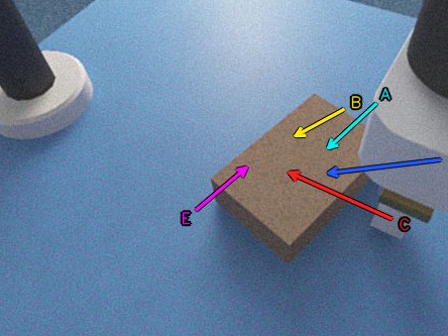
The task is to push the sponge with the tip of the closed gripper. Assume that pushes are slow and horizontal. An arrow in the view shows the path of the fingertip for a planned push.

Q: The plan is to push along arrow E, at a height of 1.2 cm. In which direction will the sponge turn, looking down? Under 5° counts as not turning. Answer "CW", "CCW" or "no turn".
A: CW
